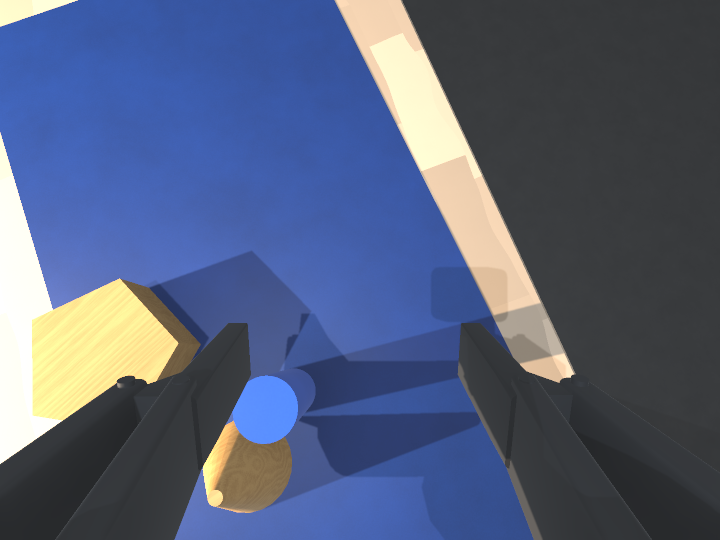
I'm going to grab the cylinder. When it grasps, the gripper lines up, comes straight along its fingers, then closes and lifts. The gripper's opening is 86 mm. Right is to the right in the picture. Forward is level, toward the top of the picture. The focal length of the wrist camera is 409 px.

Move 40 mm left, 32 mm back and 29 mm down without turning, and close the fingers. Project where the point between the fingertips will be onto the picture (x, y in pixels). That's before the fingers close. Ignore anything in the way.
(268, 421)

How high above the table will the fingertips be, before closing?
58 mm

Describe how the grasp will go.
It's held firmly, and lifts cleanly.
